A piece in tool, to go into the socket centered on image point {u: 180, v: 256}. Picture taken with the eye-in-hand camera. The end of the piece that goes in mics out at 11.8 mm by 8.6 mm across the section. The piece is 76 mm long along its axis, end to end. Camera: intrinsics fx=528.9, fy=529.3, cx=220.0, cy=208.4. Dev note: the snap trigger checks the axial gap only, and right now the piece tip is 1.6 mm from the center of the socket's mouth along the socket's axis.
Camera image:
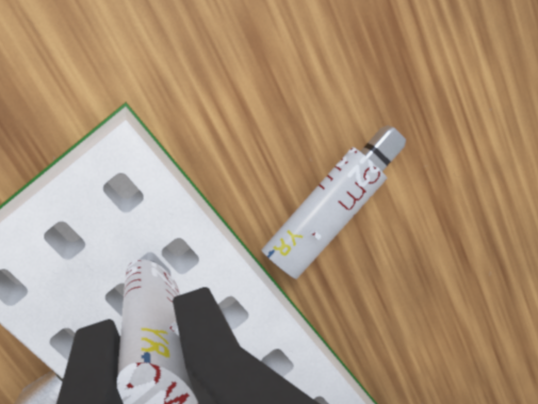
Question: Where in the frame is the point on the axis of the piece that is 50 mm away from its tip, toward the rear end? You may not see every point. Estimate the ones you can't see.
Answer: (156, 338)

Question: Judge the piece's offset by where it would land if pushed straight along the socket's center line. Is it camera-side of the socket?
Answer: No.

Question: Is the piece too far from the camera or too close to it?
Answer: Too far from the camera, by 1.2 mm.

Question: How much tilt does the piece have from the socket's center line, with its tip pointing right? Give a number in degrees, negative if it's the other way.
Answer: +1

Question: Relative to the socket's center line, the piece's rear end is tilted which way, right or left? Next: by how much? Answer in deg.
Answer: Left, 1°

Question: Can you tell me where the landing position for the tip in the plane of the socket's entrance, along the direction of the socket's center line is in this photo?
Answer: (152, 264)

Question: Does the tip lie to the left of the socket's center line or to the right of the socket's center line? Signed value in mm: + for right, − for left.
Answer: -10.2

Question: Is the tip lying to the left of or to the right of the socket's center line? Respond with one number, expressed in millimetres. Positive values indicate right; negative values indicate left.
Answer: -10.2

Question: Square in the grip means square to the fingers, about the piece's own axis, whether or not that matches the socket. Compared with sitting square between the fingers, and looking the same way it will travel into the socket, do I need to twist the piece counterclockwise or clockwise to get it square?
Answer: clockwise

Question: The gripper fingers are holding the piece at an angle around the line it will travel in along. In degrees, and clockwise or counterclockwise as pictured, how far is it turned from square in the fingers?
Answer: 24 degrees, counterclockwise

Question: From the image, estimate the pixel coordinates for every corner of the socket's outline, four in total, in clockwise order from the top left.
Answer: (158, 251), (179, 234), (202, 260), (181, 277)

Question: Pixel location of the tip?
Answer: (152, 266)

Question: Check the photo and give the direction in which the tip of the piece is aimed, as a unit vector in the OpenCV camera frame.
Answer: [-0.14, -0.26, 0.95]

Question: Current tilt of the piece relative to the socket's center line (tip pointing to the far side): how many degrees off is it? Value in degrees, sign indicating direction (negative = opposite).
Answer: +2
